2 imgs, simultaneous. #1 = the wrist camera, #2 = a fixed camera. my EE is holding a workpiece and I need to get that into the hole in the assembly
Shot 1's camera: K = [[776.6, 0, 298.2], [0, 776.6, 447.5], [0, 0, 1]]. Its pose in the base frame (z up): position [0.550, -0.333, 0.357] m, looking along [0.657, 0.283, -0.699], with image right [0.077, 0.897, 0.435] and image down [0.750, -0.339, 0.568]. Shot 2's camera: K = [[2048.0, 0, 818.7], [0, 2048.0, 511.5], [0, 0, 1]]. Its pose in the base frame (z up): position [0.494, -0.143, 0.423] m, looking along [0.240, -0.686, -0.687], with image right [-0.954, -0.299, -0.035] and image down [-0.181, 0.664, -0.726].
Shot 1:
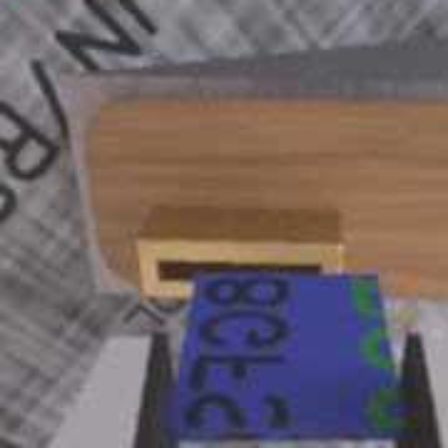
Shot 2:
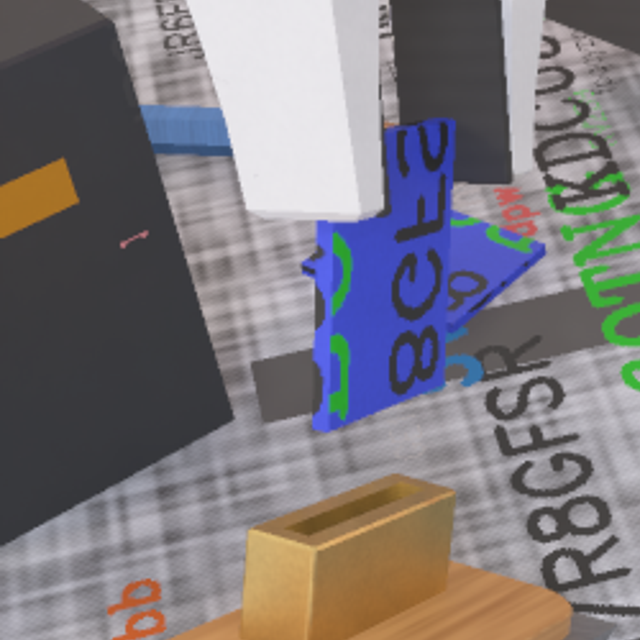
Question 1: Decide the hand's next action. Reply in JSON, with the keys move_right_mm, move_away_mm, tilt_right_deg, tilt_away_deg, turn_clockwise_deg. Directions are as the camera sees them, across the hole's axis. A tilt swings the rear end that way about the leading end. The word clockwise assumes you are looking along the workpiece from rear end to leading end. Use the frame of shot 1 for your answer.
{"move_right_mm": -6.9, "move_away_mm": 8.4, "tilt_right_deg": -3, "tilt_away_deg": -1, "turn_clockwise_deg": 0}
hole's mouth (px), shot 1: (239, 272)
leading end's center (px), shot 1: (286, 280)
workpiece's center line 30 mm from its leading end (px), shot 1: (287, 422)
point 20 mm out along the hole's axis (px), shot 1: (224, 339)
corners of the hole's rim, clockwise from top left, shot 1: (156, 259), (321, 264), (321, 285), (158, 281)
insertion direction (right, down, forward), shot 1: [0.04, -0.63, 0.78]
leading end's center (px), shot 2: (381, 406)
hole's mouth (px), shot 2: (357, 507)
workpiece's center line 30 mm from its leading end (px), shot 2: (389, 147)
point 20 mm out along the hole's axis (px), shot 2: (371, 349)
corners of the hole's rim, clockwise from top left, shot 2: (282, 528), (401, 482), (425, 488), (308, 536)
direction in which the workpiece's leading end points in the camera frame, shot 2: [-0.10, 0.94, 0.33]
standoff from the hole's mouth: 16 mm
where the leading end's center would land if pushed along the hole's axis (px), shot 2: (368, 538)
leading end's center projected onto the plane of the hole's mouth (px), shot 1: (292, 230)
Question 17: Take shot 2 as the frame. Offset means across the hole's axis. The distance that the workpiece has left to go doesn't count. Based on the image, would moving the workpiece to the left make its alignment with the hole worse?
No
